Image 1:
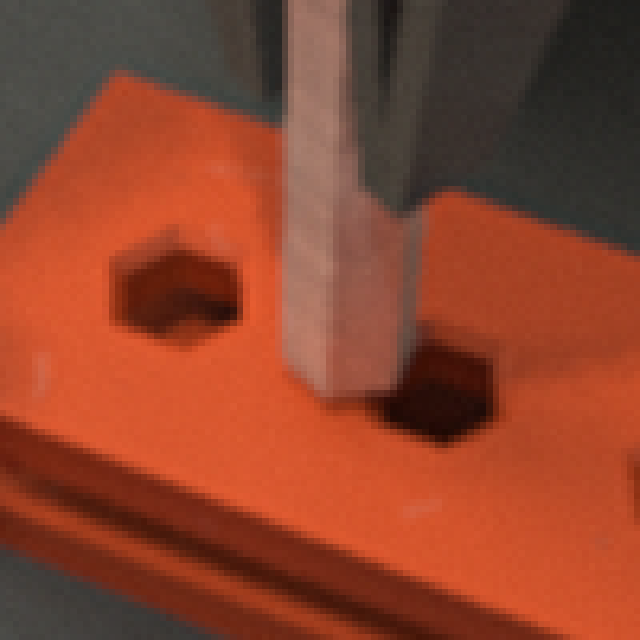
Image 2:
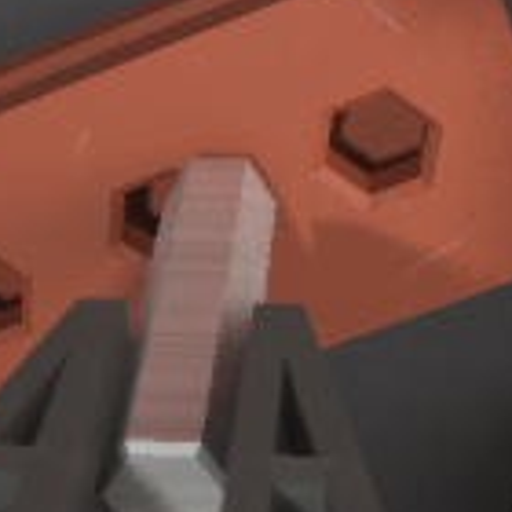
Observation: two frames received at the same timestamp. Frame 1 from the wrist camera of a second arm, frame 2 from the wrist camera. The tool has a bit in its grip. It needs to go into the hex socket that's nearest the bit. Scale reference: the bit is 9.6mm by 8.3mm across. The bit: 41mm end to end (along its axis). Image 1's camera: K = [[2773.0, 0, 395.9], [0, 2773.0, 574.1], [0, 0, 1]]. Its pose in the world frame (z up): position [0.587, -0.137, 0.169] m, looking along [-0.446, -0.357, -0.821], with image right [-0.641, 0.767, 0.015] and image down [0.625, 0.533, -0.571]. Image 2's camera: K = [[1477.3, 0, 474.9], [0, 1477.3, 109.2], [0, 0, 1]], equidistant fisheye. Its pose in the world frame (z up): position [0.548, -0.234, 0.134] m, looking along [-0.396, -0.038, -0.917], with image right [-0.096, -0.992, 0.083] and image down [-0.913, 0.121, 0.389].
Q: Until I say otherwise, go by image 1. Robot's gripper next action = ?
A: Swing the bit's back end 2° left, pivoting on its tip. Roll it 23° counterclockwise, as seen from its back end. Shift the bit 6 mm right and 1 mm closer to the camera. Then slide it straight in.
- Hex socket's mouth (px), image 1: (438, 382)
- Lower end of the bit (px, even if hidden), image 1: (347, 352)
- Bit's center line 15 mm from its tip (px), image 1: (356, 205)
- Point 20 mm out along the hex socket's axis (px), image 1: (447, 187)
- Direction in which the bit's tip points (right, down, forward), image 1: [-0.05, 0.57, 0.82]
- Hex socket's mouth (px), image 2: (167, 228)
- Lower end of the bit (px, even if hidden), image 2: (221, 199)
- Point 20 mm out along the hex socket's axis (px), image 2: (141, 347)
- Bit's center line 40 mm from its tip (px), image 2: (167, 492)
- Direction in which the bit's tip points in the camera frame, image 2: [-0.06, -0.42, 0.91]
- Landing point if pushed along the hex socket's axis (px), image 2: (223, 189)
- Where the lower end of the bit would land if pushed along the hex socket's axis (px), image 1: (347, 369)
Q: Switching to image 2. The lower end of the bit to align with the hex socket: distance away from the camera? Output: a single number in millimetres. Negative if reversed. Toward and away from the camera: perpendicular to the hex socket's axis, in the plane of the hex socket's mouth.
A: 5
